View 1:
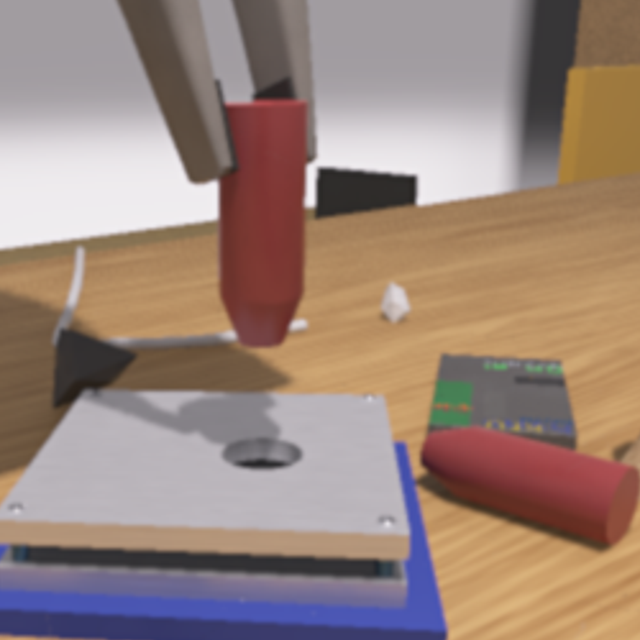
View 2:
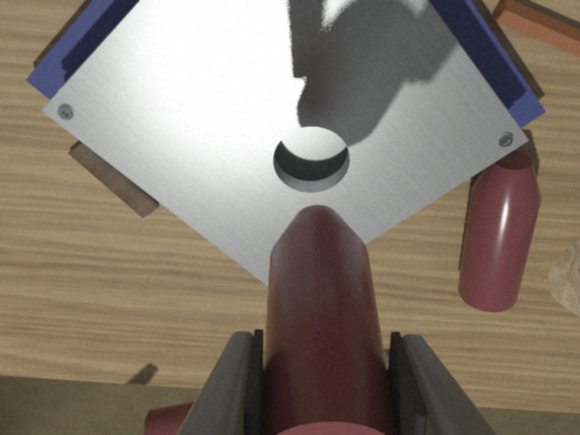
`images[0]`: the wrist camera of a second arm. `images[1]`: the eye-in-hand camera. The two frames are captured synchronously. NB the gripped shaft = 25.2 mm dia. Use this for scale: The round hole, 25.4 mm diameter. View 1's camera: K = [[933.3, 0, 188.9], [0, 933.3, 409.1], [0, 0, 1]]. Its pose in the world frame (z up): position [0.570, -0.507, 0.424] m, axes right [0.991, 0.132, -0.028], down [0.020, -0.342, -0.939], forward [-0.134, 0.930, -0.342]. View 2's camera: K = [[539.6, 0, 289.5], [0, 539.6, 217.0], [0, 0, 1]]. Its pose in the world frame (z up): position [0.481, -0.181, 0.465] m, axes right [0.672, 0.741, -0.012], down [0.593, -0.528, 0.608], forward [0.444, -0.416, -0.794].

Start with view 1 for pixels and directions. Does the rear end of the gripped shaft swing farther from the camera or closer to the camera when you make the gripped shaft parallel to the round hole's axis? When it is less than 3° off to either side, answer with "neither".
neither

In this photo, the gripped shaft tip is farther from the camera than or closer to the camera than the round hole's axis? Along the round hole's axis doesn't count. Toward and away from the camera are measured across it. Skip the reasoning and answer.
farther
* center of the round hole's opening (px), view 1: (262, 453)
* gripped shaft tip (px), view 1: (261, 341)
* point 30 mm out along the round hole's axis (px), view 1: (261, 360)
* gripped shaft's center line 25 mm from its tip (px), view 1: (261, 258)
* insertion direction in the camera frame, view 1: [0.03, 0.94, 0.34]
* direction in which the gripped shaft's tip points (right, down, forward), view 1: [0.02, 0.94, 0.34]
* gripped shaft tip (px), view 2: (317, 224)
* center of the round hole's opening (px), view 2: (311, 161)
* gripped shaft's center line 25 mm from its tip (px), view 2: (320, 289)
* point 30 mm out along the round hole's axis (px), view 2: (313, 216)
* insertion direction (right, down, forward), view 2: [0.01, -0.61, 0.79]
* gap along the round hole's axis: 35.3 mm
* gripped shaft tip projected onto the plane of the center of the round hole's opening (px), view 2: (314, 158)
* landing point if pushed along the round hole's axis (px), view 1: (261, 451)
